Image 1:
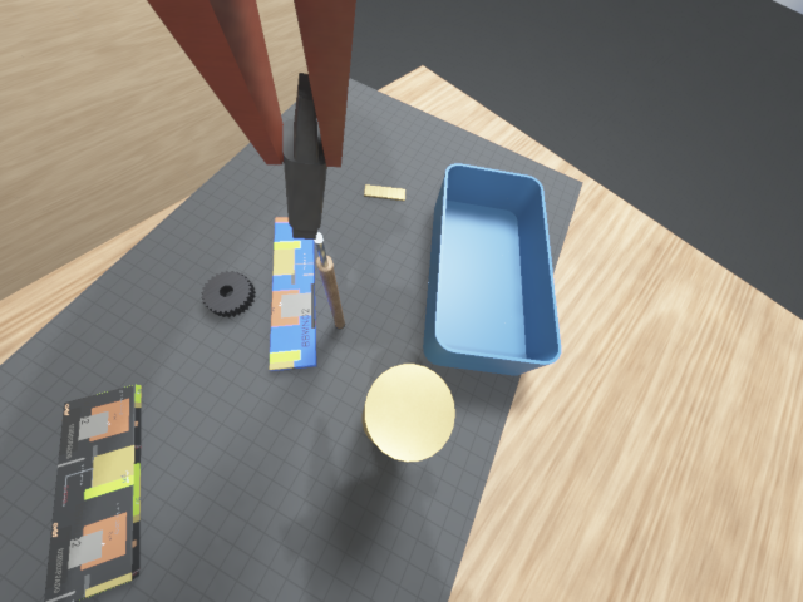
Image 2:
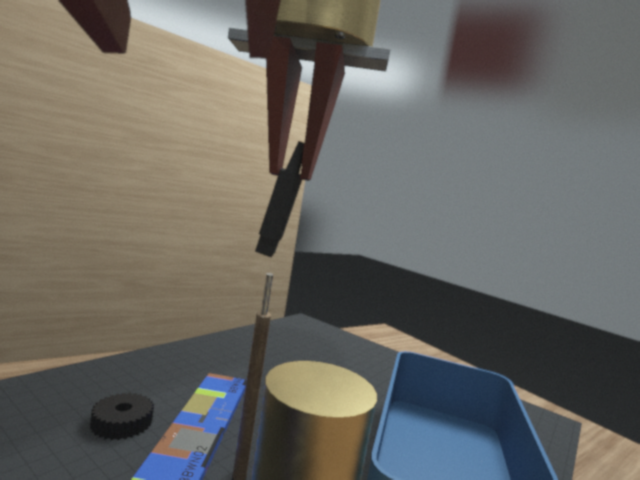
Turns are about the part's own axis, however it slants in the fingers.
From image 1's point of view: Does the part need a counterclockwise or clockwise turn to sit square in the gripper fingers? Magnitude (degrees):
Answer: clockwise, 2°
